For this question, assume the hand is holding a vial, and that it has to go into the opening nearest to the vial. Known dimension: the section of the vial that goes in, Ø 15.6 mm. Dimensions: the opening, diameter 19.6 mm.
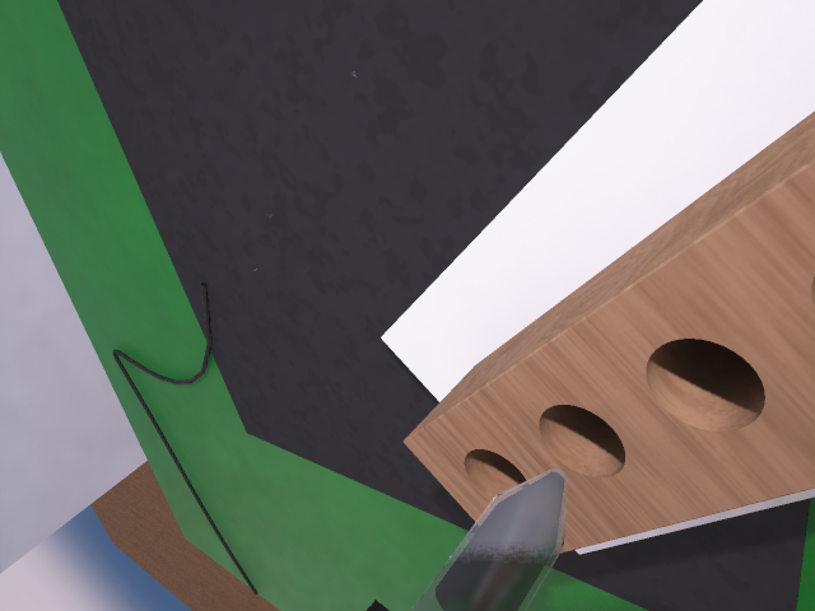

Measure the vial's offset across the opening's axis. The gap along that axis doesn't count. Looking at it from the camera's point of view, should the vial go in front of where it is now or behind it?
front
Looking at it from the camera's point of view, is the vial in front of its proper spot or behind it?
behind
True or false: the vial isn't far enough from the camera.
False
